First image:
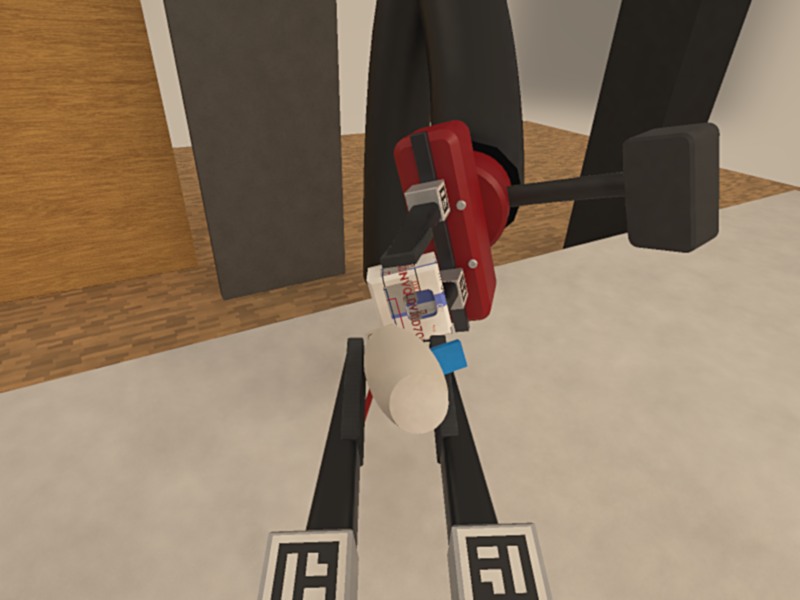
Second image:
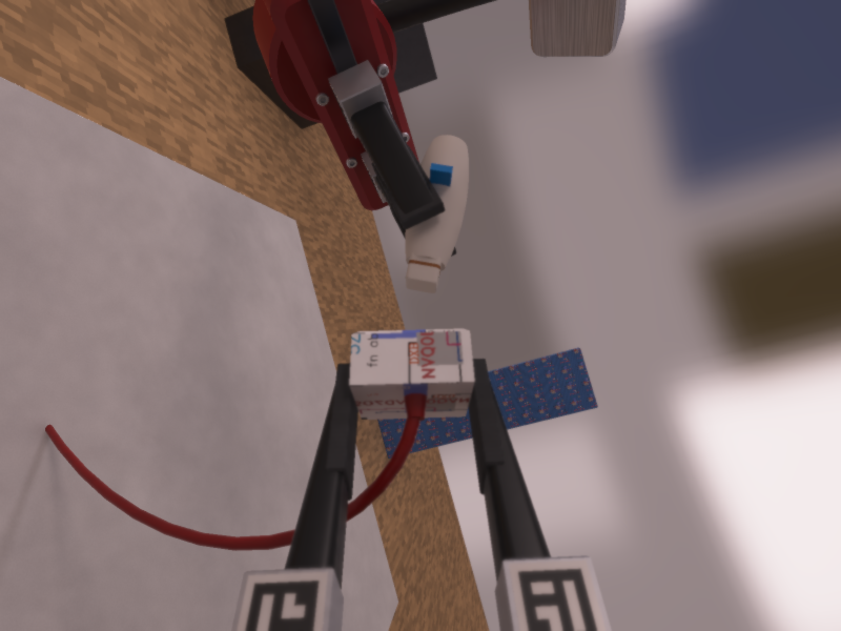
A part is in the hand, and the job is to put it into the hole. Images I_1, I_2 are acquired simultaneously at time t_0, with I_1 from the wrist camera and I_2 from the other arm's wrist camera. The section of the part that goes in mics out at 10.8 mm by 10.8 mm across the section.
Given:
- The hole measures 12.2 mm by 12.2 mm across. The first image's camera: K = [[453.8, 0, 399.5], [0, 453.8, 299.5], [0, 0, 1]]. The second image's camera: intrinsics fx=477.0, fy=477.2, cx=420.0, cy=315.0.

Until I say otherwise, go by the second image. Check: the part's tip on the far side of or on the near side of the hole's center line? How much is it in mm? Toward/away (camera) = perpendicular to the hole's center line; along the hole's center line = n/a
13.5 mm to the far side
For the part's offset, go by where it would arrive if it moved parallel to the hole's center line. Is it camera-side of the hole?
No.
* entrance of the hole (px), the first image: (420, 305)
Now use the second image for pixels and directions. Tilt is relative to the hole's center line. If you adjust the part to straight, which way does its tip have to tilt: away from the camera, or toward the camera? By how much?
Toward the camera, 12 degrees
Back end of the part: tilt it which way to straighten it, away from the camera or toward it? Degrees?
Away from the camera, 12°
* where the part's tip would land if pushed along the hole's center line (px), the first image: (385, 306)
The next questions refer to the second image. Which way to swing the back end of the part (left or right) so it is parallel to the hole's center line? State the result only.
left
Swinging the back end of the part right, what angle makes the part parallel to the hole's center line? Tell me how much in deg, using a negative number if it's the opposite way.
-13
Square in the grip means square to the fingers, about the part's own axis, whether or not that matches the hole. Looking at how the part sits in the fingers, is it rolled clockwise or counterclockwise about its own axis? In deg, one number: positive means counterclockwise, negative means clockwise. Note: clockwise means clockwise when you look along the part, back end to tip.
15
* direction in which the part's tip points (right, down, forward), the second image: [-0.19, 0.93, -0.31]
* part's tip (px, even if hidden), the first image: (385, 341)
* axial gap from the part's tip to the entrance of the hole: 28.7 mm
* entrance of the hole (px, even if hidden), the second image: (414, 344)
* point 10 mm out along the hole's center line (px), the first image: (422, 316)
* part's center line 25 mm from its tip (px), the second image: (434, 221)
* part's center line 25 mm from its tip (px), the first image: (396, 361)
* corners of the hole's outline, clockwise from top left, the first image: (401, 295), (432, 287), (438, 315), (409, 322)
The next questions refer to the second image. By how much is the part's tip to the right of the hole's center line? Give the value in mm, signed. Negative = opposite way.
2.7
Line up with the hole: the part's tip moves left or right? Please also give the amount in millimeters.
2.7 mm left
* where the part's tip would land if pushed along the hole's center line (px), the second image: (423, 363)
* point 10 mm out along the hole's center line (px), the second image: (413, 314)
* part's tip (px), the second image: (420, 286)
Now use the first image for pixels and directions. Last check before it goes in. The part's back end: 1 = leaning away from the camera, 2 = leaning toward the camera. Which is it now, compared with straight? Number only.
2
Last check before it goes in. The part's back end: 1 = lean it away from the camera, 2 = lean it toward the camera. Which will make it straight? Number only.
1
